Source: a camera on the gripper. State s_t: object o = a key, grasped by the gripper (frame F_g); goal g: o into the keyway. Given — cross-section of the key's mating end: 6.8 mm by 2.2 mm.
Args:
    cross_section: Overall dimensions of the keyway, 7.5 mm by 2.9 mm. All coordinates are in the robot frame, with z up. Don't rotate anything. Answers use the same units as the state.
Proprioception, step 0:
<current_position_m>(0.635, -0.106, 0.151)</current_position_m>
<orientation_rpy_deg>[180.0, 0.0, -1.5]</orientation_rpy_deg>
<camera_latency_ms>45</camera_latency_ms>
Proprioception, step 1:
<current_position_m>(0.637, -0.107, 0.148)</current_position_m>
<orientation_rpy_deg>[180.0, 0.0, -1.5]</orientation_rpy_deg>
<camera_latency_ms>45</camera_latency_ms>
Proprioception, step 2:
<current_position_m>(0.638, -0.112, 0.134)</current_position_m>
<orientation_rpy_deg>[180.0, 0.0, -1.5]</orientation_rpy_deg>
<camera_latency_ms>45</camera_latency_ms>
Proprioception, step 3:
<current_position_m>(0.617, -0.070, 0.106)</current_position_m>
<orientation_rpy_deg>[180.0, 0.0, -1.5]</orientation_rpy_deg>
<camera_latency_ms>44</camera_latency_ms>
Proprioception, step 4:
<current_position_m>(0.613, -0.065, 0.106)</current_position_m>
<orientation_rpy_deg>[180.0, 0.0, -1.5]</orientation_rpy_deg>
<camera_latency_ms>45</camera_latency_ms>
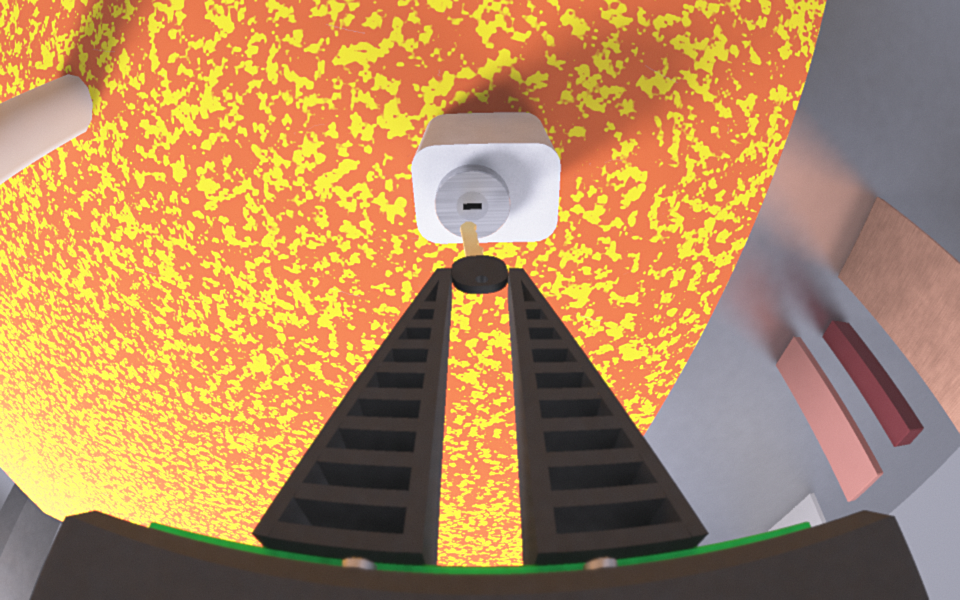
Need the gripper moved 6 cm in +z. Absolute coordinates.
(0.613, -0.065, 0.166)
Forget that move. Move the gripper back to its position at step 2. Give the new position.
(0.638, -0.112, 0.134)
